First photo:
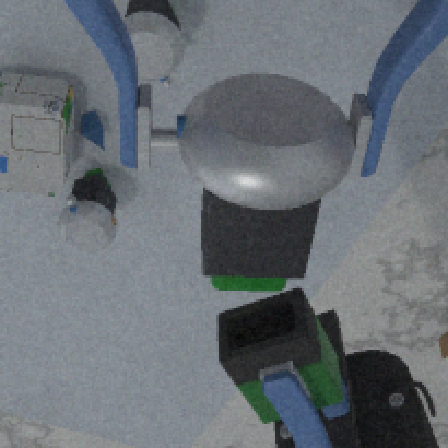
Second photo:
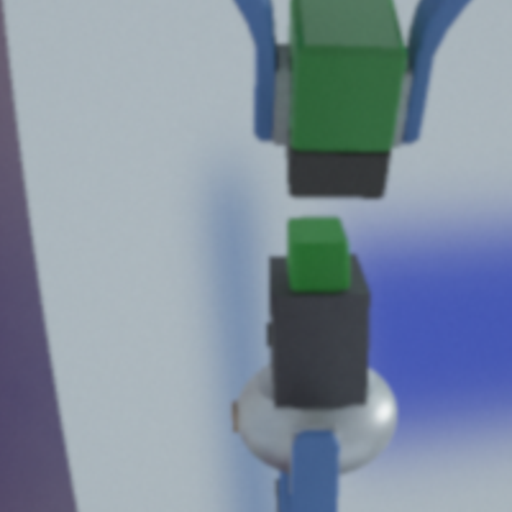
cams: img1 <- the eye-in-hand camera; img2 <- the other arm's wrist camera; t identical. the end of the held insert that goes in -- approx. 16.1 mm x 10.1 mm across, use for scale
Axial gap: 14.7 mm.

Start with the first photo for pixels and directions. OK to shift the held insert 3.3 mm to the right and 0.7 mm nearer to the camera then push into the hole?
Not yet. That move goes the wrong way. Swing the held insert's rear end 25 degrees to the left and 12 degrees further from the camera, pivoting on its tip. Shift the held insert 3.3 mm to the left and 0.7 mm nearer to the camera. Then guide it straight in.
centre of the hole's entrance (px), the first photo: [260, 324]
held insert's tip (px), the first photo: [247, 274]
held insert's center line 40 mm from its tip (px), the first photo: [268, 125]
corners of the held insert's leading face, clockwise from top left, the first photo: [211, 257], [280, 259], [284, 292], [212, 290]
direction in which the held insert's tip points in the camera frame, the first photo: [-0.01, 0.66, 0.75]
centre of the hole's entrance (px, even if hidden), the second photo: [332, 155]
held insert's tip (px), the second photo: [317, 229]
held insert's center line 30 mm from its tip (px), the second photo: [316, 381]
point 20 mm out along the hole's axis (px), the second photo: [323, 238]
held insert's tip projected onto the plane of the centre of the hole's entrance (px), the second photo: [323, 167]
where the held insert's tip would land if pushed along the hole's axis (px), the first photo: [271, 314]
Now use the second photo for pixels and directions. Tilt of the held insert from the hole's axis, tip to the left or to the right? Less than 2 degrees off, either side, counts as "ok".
left
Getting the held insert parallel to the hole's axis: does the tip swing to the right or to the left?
right
